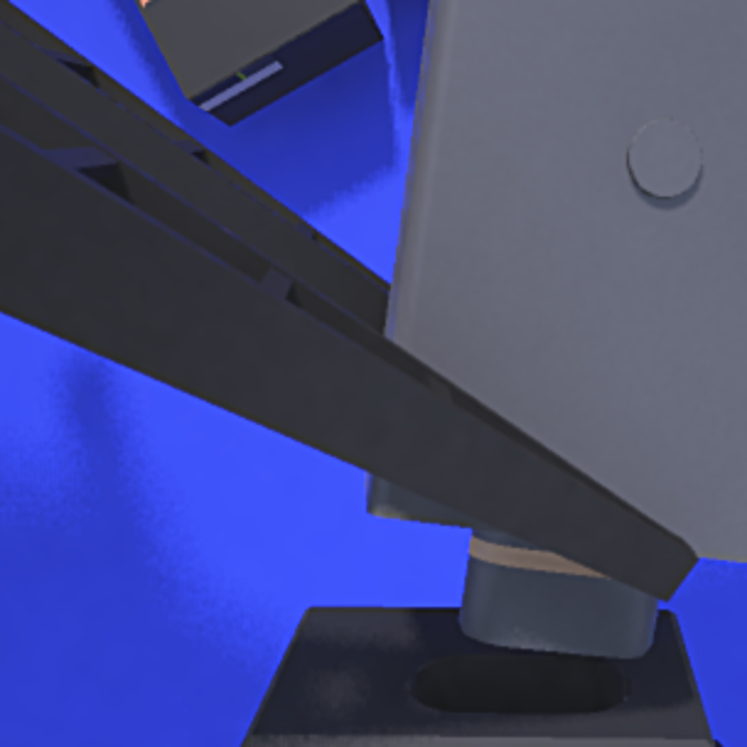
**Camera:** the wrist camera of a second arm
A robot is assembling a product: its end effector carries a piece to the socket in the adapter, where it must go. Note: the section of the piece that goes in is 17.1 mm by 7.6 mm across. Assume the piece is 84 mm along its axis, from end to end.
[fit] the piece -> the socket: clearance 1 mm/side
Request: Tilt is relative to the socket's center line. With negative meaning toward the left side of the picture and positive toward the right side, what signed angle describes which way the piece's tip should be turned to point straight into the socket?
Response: +7.9°

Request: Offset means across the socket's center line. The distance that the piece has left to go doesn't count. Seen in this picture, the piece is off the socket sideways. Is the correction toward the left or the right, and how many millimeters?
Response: Toward the left, 3 mm

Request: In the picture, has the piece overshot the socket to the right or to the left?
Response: It has overshot to the right.

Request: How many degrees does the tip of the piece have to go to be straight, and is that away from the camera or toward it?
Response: 12.4°, away from the camera

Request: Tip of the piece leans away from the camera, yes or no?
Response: No

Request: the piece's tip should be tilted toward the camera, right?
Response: no
